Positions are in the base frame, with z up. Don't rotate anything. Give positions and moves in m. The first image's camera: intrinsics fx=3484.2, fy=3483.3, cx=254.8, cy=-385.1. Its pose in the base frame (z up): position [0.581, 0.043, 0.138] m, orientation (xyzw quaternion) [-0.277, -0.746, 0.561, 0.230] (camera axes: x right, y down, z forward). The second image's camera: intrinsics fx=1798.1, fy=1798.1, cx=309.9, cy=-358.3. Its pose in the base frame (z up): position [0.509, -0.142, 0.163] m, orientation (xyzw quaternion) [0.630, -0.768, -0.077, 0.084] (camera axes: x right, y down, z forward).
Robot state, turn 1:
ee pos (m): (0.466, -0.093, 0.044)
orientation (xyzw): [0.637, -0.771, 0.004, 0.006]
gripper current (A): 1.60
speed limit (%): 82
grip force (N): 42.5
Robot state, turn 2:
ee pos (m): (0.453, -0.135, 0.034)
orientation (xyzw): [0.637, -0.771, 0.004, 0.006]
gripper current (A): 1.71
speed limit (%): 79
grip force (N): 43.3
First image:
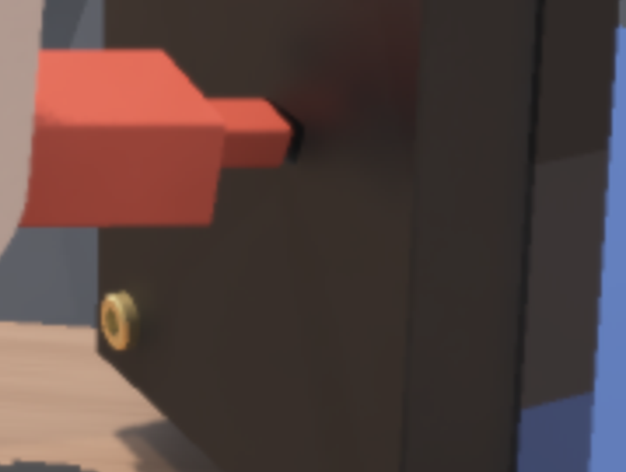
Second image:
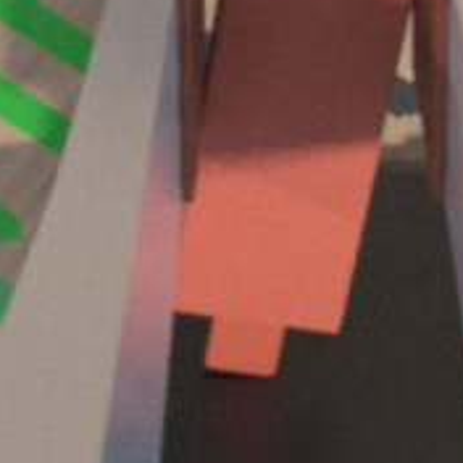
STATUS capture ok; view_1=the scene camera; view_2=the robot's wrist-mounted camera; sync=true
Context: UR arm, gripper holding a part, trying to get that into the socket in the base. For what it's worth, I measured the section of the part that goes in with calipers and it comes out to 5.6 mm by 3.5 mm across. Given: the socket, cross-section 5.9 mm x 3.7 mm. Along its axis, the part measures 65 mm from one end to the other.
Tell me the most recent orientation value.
[0.637, -0.771, 0.004, 0.006]
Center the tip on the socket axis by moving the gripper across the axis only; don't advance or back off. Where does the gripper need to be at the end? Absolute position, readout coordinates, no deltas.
(0.453, -0.135, 0.034)
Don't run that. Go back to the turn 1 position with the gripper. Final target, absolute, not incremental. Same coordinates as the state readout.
(0.466, -0.093, 0.044)
